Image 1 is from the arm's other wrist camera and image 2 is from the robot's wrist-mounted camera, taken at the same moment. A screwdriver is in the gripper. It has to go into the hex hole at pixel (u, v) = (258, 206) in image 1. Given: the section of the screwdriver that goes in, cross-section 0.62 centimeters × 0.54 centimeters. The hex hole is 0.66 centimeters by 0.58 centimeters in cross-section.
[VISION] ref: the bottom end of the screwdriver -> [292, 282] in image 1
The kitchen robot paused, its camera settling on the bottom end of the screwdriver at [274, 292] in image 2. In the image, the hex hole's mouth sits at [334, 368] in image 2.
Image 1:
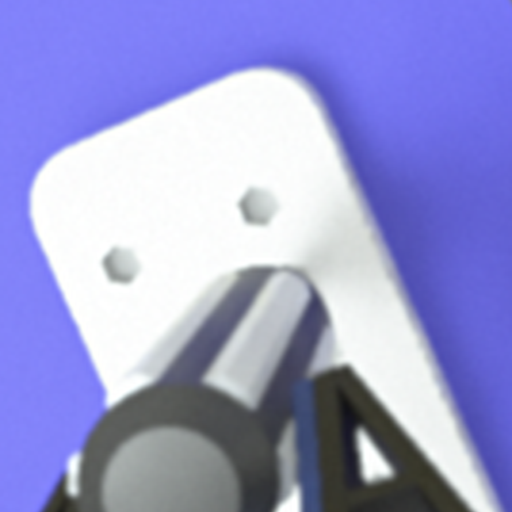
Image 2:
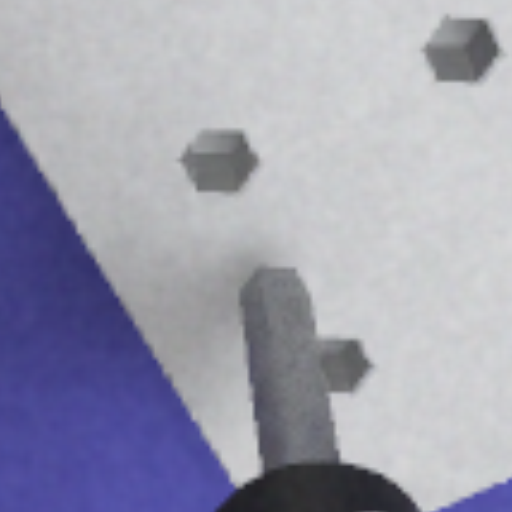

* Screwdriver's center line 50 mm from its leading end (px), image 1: [252, 353]
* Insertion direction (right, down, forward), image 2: [-0.12, -0.59, 0.80]
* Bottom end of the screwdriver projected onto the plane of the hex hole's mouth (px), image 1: [294, 278]
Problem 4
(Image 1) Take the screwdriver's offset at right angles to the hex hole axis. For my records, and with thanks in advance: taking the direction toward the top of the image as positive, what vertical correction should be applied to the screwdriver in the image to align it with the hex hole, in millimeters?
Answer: +10.6 mm
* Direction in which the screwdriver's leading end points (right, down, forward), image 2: [-0.12, -0.59, 0.80]
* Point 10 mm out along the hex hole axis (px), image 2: [346, 430]
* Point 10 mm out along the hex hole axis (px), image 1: [250, 215]
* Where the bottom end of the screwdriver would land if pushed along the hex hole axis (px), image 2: [270, 269]
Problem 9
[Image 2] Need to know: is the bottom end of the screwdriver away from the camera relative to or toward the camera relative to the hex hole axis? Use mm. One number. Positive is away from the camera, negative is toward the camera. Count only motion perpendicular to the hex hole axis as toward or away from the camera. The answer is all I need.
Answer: -11.1
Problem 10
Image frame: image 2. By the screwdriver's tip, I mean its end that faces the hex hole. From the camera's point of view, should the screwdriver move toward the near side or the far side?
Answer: Toward the far side.
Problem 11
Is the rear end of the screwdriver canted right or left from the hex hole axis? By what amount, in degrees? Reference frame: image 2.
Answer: 0°
